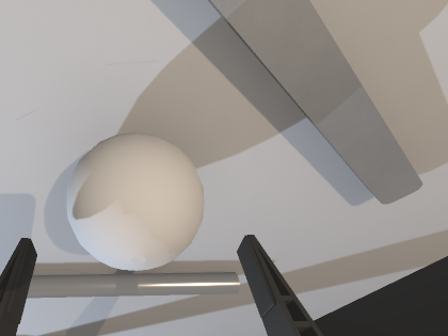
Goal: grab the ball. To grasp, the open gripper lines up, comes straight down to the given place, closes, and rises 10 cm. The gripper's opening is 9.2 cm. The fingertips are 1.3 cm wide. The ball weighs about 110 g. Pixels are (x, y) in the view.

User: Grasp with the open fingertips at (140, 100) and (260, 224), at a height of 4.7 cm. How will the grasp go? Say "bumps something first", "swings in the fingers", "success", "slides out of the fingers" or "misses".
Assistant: misses
